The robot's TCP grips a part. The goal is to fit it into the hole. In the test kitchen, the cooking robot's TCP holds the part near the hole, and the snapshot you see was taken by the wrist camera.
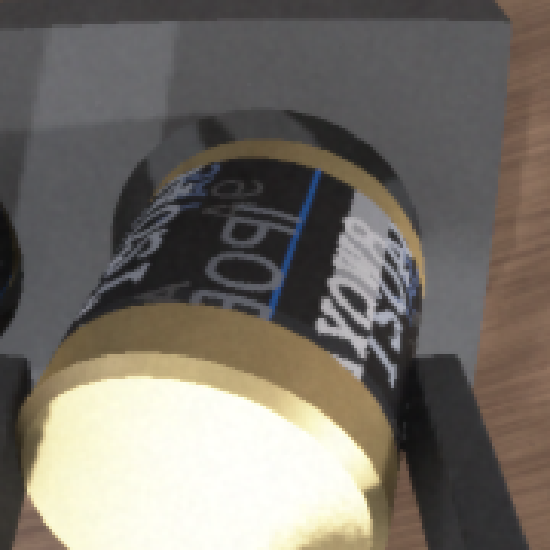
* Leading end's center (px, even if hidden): x=280, y=263
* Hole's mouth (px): x=265, y=254
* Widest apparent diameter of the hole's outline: 309 px
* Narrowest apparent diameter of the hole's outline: 267 px
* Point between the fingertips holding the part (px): x=219, y=397
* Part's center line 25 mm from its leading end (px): x=248, y=353
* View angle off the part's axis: 36°
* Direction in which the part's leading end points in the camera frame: [0.25, -0.55, 0.80]
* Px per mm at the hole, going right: 5.3
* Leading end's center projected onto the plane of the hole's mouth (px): x=281, y=239
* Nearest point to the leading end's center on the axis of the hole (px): x=263, y=279
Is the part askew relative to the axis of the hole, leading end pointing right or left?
Right
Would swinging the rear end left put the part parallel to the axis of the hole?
No
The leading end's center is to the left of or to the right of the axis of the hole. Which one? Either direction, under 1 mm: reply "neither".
Right
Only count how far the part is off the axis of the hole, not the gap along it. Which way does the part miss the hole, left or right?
right
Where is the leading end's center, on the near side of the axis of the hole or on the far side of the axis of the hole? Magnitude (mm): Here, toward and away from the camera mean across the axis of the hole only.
4 mm to the near side
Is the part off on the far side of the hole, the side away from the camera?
No
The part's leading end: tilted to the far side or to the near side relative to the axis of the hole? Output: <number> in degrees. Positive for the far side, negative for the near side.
-4
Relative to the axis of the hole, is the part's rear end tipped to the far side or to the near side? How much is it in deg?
4° to the far side
